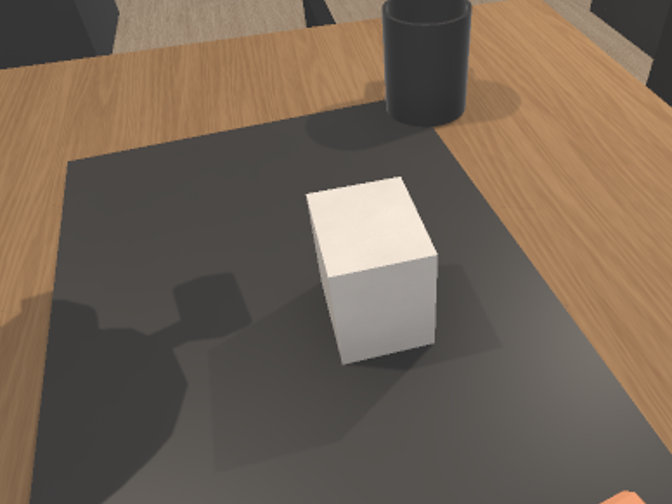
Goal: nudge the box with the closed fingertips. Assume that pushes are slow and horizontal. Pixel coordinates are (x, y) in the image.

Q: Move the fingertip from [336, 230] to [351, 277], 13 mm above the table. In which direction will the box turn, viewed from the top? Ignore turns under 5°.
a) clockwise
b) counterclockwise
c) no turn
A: b
